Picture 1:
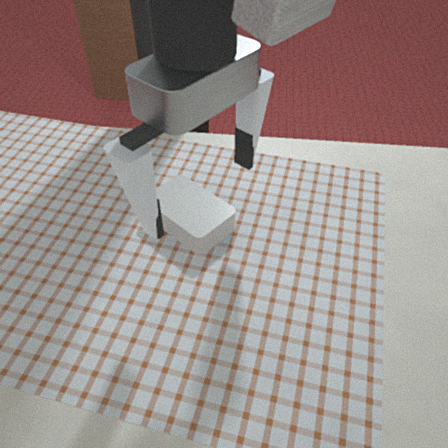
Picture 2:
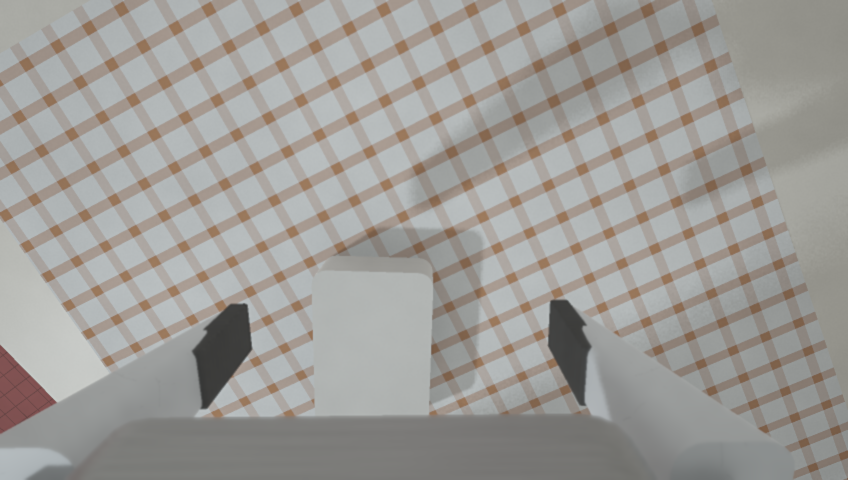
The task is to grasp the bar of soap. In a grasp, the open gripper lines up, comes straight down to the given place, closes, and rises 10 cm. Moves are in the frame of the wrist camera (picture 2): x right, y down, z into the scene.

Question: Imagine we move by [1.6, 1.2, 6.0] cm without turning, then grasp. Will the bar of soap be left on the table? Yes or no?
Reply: Yes

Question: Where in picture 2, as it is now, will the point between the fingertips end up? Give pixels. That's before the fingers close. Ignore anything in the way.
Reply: [440, 328]
